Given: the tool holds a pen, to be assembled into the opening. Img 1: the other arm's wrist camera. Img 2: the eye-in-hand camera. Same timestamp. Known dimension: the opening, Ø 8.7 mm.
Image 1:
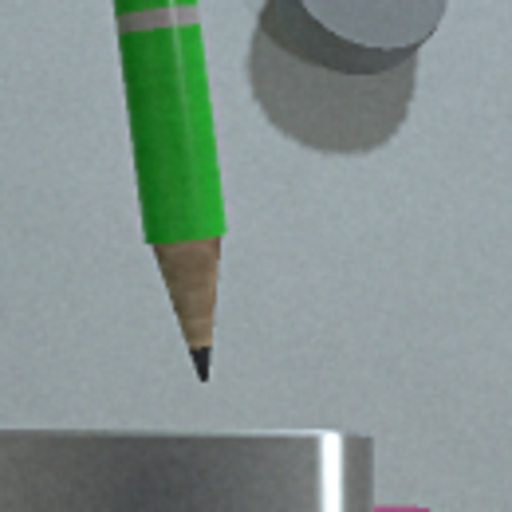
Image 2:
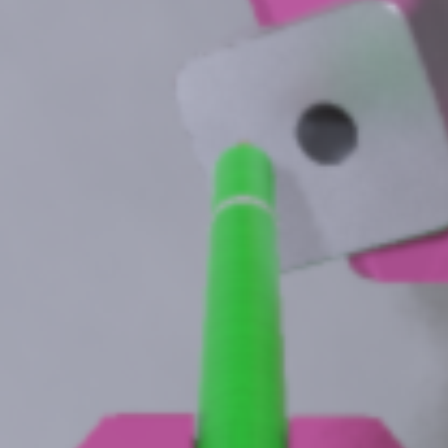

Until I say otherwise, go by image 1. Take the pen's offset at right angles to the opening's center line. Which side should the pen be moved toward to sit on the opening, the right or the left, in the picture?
left
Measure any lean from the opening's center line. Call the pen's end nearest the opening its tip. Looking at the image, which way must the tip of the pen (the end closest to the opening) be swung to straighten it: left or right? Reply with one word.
left
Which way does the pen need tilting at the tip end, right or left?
Left
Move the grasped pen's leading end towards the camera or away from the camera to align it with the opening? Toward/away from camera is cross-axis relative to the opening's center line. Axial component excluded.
towards
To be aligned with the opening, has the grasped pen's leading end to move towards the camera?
yes
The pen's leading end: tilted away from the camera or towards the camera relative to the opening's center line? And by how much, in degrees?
away, 18.0°
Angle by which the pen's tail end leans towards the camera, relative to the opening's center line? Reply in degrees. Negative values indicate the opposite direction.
18.0
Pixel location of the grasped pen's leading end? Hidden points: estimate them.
(204, 380)
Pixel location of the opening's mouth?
(166, 440)
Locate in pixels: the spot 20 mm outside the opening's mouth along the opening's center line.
(166, 203)
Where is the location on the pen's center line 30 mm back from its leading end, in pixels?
(161, 46)
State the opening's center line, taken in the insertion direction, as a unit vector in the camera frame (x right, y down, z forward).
[0.00, 0.99, -0.15]
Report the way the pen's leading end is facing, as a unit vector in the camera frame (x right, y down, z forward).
[0.13, 0.98, 0.16]
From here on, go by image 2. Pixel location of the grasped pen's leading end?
(244, 140)
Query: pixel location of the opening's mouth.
(326, 134)
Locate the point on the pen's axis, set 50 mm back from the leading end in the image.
(243, 297)
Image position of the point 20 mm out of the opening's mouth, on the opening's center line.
(280, 181)
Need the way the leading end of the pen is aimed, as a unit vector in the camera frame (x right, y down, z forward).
[0.00, -0.33, 0.94]
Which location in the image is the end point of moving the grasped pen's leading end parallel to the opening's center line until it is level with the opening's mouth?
(258, 128)
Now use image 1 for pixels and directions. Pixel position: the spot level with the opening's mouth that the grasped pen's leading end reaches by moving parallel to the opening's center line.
(204, 445)
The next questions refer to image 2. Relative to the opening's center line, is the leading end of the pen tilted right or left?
left
